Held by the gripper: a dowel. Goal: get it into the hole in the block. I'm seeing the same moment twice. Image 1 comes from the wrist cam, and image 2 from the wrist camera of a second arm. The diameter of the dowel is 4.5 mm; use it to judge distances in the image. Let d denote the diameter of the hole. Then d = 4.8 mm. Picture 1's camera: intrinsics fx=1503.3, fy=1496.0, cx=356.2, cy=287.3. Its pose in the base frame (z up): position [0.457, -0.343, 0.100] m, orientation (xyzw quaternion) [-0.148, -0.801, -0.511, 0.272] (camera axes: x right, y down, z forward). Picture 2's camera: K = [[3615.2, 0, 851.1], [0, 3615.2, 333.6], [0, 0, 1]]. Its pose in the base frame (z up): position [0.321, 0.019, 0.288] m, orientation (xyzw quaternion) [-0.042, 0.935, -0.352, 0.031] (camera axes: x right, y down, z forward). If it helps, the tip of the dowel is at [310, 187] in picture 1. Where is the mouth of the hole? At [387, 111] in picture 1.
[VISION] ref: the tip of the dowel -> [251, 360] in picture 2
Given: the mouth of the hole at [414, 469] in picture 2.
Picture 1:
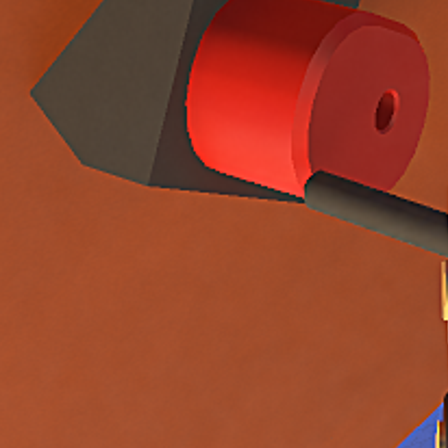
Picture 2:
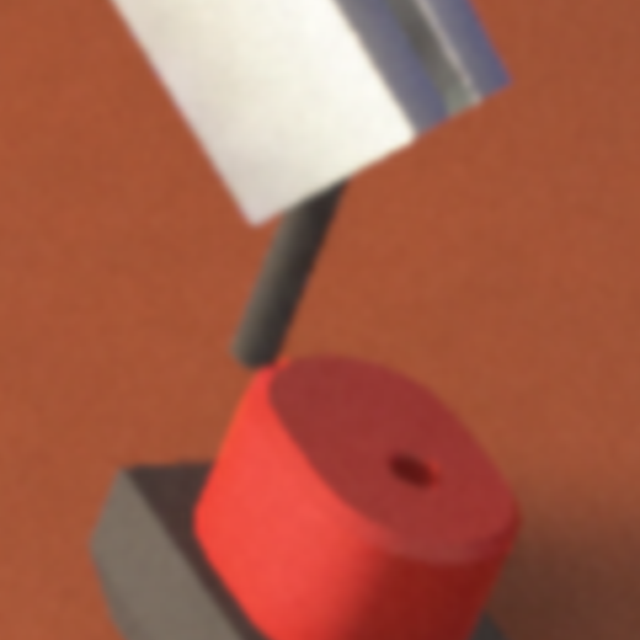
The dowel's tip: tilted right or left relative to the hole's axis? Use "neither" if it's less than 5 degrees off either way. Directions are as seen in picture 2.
neither
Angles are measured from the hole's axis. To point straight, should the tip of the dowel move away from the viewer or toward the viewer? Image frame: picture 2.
toward
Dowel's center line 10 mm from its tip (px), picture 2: [284, 276]
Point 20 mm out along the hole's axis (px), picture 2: [491, 299]
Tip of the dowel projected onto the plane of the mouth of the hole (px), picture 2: [246, 371]
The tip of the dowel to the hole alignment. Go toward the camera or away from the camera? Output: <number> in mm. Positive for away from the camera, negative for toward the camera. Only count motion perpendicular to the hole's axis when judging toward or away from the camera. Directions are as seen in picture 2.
-4.3
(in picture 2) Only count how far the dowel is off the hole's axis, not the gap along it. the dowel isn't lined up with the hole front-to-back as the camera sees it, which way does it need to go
forward, toward the camera
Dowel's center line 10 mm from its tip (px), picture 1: [385, 213]
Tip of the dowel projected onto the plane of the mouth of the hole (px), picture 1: [301, 184]
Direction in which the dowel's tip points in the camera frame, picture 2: [-0.39, 0.78, 0.50]
